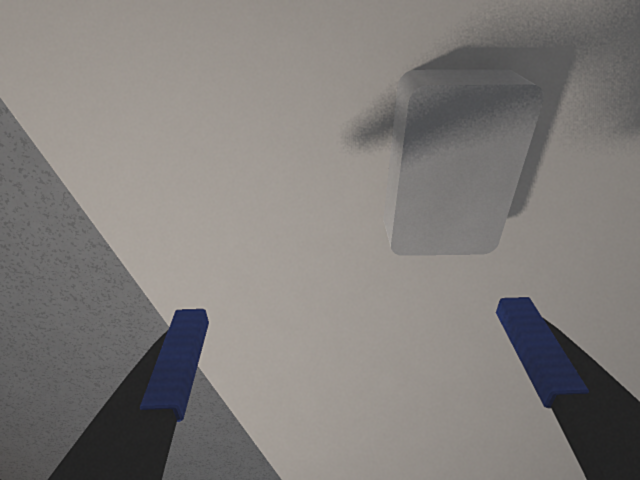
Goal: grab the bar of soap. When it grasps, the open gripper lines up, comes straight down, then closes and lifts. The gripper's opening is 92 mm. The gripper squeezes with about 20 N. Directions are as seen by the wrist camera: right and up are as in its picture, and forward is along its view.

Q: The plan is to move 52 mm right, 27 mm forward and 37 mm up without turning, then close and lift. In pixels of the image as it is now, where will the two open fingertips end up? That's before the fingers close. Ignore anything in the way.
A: [362, 205] and [601, 197]

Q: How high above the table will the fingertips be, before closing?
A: 38 mm

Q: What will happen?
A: The fingers miss it, and close on air.

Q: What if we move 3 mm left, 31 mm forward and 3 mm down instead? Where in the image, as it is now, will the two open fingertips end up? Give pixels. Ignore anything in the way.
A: [221, 307] and [455, 299]

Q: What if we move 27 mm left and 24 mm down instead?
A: [122, 392] and [411, 382]

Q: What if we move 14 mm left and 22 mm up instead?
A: [164, 247] and [453, 237]

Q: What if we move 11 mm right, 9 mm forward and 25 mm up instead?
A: [247, 235] and [518, 226]
